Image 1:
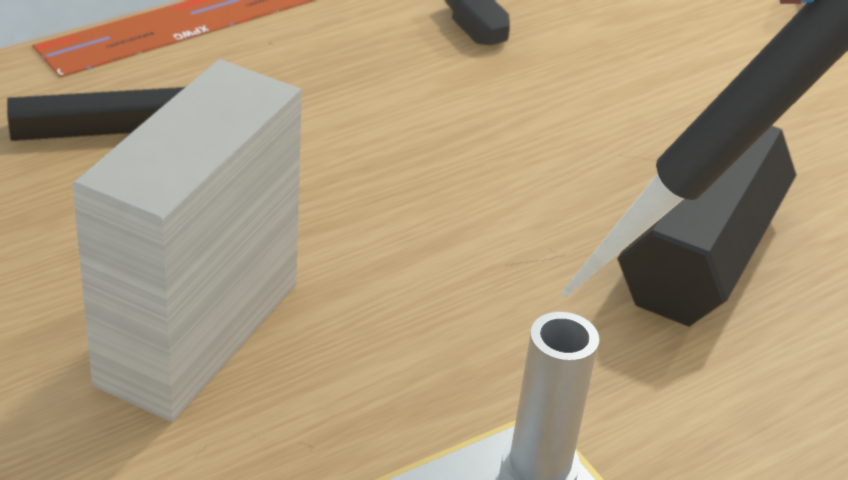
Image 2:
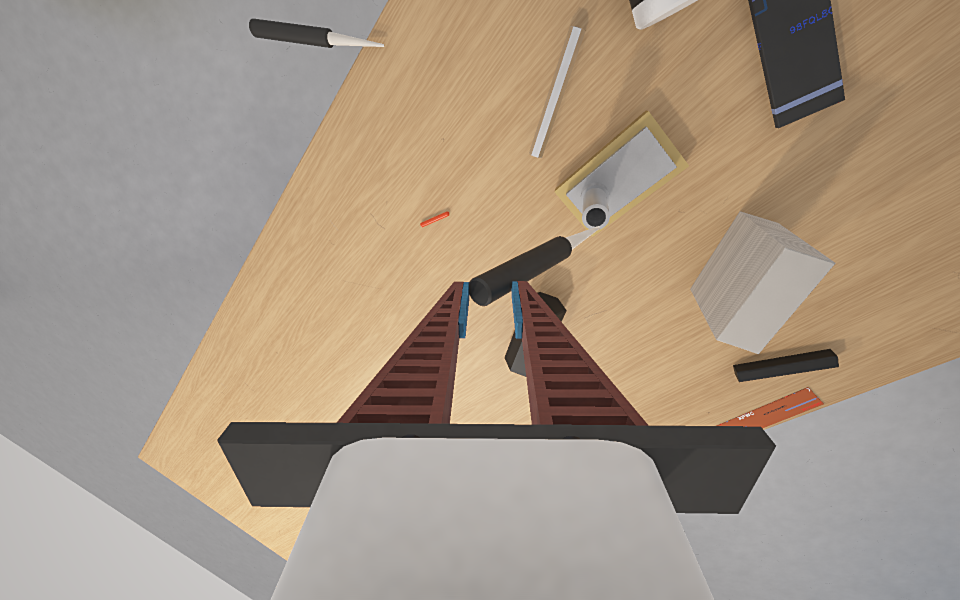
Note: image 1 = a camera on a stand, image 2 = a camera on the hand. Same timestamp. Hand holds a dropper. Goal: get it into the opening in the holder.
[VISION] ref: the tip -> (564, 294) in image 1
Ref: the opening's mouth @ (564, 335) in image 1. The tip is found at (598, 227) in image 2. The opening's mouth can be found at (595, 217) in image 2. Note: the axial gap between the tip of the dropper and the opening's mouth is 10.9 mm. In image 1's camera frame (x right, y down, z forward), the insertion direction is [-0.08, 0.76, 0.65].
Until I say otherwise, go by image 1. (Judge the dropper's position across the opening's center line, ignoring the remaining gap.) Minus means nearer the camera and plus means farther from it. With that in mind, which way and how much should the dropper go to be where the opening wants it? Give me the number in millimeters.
-3.1 mm
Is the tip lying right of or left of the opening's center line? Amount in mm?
2.1 mm left
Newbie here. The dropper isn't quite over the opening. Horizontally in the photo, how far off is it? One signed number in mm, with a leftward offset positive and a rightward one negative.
+2.1 mm
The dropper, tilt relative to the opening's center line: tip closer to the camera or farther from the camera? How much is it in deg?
1.4° farther
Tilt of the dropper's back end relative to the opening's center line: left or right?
right
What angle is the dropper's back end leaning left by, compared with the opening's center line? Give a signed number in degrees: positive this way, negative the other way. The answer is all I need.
-26.0
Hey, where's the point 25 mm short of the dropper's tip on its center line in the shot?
(622, 235)
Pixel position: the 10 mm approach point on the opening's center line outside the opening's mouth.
(570, 306)
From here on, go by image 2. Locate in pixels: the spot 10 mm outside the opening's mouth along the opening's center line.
(596, 221)
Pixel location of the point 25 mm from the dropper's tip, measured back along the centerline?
(580, 237)
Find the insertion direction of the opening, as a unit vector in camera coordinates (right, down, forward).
[0.25, -0.47, 0.85]
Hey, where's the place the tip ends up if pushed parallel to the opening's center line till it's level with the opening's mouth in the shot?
(598, 222)
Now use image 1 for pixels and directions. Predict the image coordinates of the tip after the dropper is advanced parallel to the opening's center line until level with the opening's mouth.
(558, 325)
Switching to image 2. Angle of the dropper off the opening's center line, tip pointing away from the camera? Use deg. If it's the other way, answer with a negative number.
6.4
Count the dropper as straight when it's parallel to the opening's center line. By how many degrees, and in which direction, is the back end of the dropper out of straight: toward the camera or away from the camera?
6.4°, toward the camera
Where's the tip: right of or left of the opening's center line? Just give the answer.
right
